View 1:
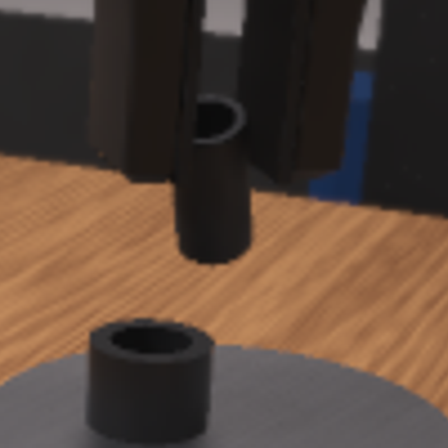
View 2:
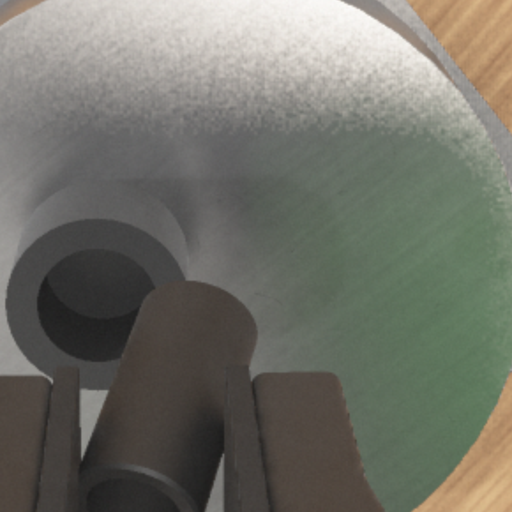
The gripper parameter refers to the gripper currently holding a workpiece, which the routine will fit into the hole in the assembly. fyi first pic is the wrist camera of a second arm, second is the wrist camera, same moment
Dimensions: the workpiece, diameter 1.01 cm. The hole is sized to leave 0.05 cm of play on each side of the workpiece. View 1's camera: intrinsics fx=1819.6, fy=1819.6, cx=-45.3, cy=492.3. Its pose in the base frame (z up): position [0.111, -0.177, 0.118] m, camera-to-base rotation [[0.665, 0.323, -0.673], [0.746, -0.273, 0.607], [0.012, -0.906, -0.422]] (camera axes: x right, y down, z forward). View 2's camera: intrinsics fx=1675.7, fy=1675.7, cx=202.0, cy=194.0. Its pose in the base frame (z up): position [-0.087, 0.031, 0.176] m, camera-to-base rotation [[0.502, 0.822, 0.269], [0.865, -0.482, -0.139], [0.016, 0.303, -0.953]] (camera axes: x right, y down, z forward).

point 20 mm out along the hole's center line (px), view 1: x=160, y=194
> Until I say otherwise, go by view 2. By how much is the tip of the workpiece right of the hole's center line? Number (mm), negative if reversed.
8.9
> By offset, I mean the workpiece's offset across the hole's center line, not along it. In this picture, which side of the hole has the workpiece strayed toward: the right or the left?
It has strayed toward the right.
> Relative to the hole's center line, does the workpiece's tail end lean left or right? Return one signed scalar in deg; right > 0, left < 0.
-13
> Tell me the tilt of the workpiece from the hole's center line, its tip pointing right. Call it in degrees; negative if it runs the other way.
13
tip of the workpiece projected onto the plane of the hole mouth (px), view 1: x=208, y=328
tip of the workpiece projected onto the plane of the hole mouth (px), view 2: x=196, y=273
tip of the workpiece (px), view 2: x=198, y=325
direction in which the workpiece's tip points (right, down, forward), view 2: [0.24, -0.63, 0.74]
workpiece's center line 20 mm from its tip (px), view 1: x=206, y=120
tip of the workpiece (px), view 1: x=214, y=239
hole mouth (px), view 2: x=97, y=306
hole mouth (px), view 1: x=151, y=339
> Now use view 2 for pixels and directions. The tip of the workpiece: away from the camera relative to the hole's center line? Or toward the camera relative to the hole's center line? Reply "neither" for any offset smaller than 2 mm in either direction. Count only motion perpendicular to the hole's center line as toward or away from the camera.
toward
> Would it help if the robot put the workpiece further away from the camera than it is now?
Yes
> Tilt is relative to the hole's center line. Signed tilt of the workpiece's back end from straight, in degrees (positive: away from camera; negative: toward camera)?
+23°
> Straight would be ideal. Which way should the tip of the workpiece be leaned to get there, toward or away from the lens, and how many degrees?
Away from the lens, 23°
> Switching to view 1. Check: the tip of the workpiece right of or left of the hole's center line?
right
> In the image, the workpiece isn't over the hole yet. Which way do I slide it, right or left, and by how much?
Left, 7.5 mm
